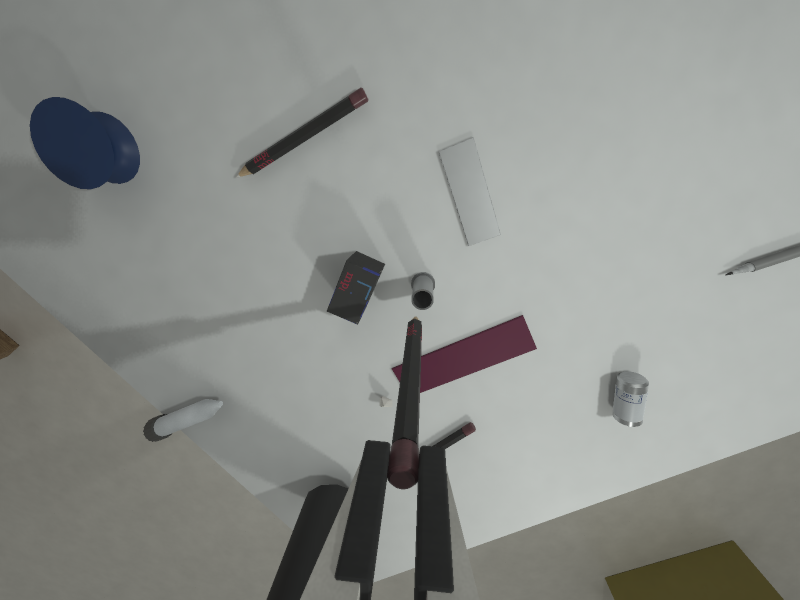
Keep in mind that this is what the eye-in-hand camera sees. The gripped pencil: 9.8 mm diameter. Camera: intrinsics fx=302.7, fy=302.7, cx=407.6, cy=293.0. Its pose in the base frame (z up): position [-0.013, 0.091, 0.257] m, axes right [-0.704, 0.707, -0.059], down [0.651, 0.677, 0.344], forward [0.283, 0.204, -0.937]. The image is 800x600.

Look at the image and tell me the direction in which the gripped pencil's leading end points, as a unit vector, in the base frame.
[0.00, 0.00, -1.00]

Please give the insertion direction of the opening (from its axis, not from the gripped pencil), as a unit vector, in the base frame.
[0.00, 0.00, -1.00]

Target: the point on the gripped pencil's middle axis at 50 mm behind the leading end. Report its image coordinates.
[412, 355]

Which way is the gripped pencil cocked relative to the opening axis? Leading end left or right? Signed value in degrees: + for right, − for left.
0

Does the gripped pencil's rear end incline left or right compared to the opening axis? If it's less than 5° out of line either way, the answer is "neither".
neither

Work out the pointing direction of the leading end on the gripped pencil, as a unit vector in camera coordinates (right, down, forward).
[0.06, -0.34, 0.94]

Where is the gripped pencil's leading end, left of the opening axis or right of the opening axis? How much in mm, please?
Left, 4.0 mm

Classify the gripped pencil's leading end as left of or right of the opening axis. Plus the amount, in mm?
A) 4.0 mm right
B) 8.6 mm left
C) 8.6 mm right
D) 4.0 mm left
D

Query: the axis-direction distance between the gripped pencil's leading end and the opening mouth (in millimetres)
28.5 mm

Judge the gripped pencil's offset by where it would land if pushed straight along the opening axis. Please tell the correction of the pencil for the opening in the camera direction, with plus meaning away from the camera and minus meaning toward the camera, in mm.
-1.4 mm

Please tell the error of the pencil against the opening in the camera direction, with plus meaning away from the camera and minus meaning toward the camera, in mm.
+1.4 mm

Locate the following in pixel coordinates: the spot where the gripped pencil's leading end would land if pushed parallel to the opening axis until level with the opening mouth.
[417, 301]

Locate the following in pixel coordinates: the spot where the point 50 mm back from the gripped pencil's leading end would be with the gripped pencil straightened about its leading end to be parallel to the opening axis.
[412, 355]

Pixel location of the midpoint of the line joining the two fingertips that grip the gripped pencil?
[404, 454]

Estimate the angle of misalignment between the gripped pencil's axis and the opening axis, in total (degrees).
0°
